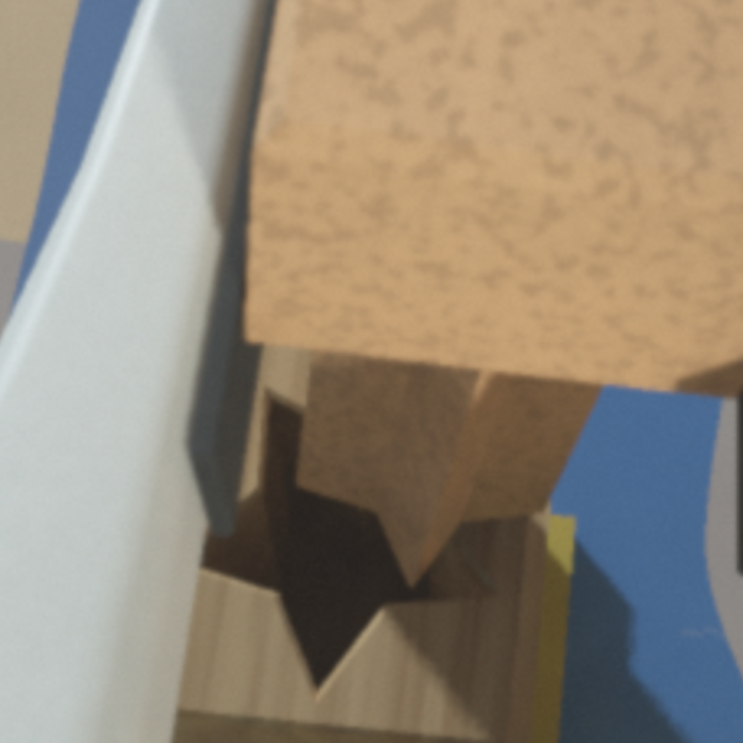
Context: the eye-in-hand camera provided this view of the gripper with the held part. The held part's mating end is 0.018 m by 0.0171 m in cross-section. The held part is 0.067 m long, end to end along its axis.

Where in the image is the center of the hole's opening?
[342, 525]
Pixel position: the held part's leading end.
[422, 466]
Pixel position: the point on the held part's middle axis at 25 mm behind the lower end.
[462, 327]
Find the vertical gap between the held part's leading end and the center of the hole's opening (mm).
0.9
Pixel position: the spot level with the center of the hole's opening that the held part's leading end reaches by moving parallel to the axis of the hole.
[422, 470]
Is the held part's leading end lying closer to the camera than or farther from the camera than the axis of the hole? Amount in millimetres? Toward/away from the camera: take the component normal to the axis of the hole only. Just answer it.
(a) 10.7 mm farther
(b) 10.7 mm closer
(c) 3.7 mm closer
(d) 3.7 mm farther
d
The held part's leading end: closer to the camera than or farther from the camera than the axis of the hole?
Farther
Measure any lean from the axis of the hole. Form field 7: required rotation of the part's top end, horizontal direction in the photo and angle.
Left, 6°
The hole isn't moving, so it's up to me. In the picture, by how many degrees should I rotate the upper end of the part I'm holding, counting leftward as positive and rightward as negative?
6°
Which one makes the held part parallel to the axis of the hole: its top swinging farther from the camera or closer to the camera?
Farther
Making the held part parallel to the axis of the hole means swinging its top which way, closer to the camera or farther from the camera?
Farther
